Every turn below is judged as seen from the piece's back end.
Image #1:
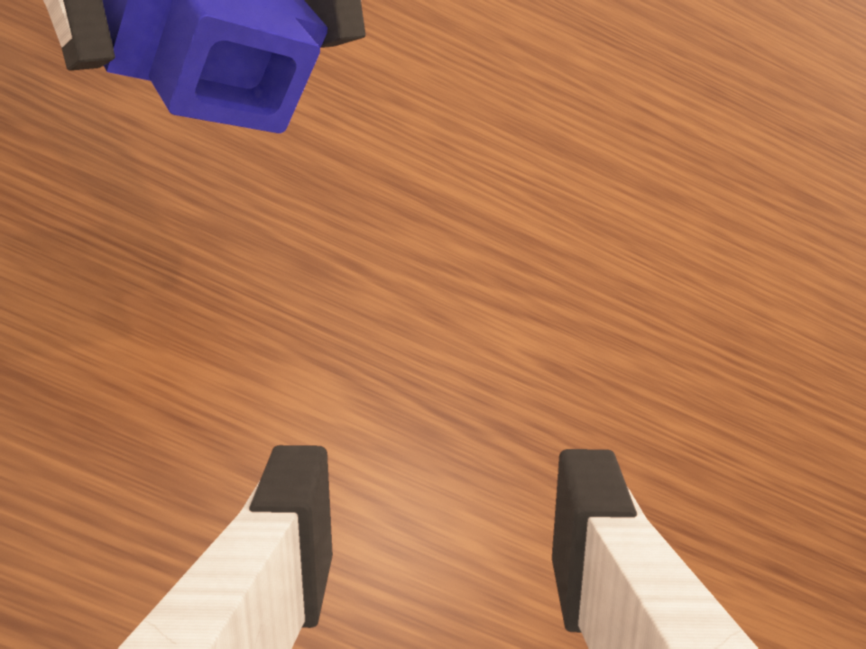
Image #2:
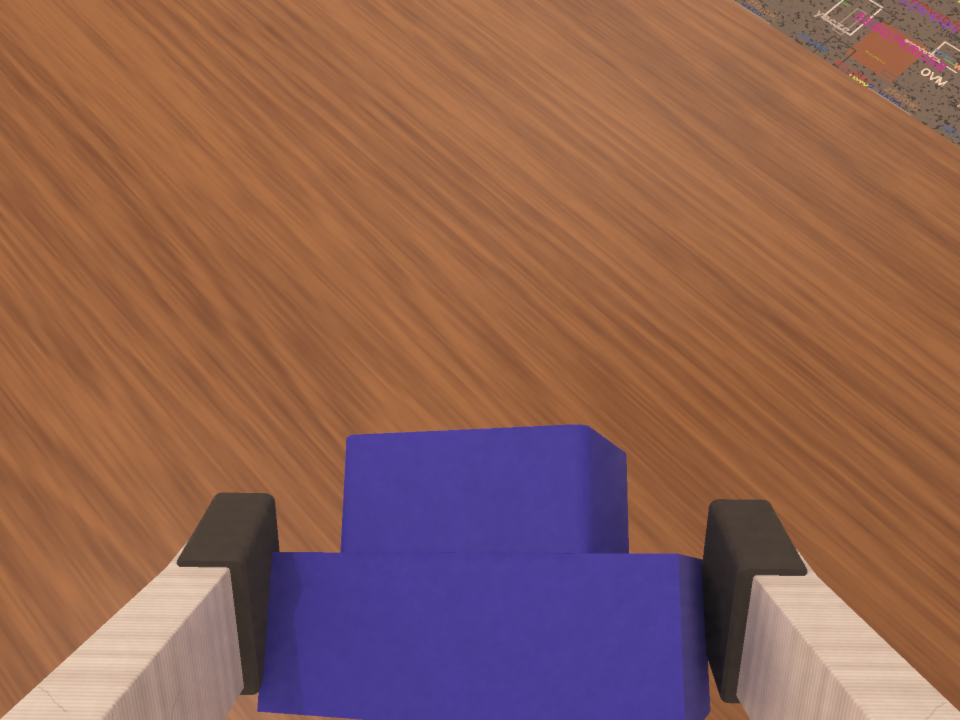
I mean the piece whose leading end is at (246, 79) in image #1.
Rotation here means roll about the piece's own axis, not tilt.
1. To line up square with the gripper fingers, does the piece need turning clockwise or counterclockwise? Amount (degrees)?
19° clockwise

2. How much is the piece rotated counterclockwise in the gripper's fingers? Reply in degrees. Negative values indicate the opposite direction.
+19

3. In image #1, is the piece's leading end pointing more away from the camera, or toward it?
toward
